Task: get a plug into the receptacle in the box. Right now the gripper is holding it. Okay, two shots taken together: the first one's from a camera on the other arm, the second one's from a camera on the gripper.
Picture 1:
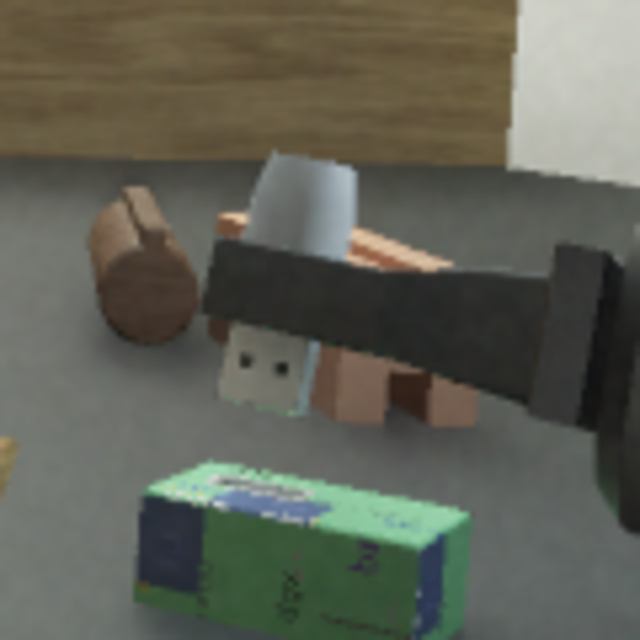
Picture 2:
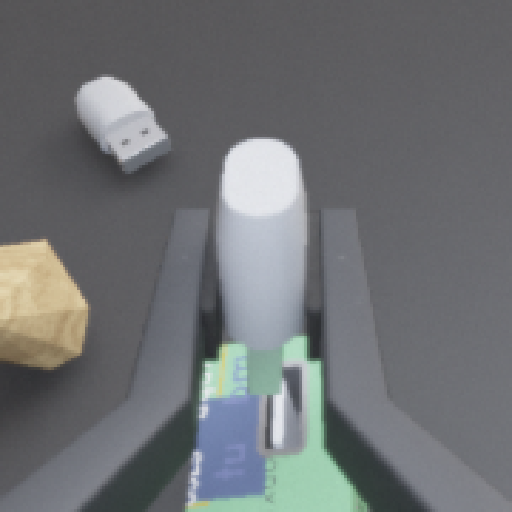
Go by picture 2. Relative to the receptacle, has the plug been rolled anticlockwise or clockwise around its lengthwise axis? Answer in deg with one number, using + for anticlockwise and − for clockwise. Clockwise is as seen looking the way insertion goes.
1
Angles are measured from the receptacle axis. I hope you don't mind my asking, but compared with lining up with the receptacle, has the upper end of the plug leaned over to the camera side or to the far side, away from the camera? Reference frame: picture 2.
Camera side
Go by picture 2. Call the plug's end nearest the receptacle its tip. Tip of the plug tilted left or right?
Left
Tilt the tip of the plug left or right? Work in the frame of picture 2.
Right
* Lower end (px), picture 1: (260, 407)
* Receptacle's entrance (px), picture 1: (259, 487)
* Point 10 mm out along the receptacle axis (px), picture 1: (264, 414)
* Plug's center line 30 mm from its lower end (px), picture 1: (305, 194)
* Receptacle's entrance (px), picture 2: (283, 406)
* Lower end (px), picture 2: (266, 354)
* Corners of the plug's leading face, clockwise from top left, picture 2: (251, 316), (283, 316), (282, 396), (248, 396)
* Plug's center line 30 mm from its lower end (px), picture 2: (261, 204)
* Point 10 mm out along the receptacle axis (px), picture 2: (268, 362)
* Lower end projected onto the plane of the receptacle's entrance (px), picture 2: (282, 401)
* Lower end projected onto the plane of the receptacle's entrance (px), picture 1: (254, 486)
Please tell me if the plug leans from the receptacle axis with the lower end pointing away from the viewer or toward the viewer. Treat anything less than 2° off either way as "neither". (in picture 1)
Toward
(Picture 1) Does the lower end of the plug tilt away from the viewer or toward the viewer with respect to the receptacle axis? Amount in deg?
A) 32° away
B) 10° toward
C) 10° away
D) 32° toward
B
